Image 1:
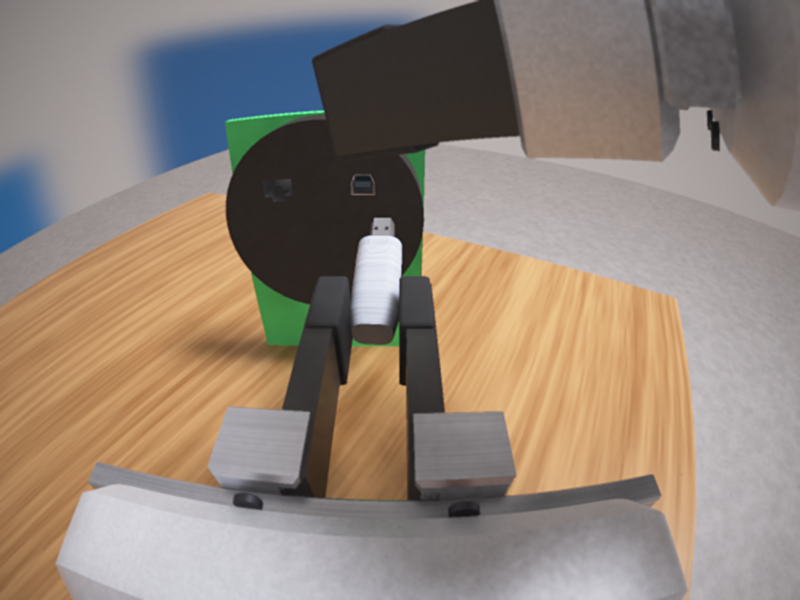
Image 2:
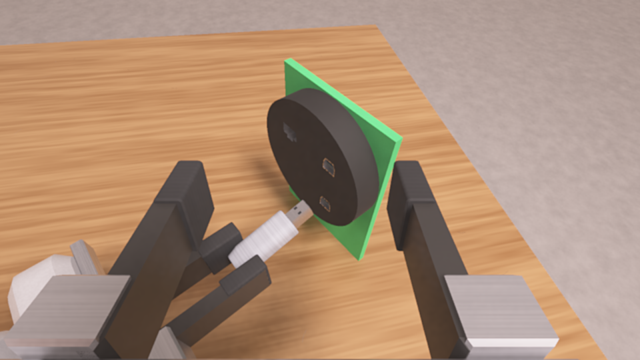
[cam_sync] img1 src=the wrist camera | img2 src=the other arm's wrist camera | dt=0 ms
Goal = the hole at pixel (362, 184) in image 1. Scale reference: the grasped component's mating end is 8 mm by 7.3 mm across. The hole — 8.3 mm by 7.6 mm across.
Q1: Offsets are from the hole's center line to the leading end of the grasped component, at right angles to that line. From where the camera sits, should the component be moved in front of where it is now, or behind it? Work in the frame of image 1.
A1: in front

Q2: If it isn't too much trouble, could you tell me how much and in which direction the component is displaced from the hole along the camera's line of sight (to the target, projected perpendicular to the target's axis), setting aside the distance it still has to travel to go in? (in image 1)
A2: 6.5 mm away from the camera

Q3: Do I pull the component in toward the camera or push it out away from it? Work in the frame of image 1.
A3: Pull it in toward the camera, 6.5 mm.

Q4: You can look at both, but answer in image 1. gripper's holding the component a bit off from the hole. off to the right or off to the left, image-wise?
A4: to the right

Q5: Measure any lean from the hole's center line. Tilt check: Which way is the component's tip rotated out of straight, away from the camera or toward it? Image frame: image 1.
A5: The tip is rotated 17° toward the camera.

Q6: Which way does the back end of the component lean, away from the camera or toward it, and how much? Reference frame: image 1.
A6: Away from the camera, 17 degrees.

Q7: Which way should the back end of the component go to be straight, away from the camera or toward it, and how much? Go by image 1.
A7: Toward the camera, 17 degrees.
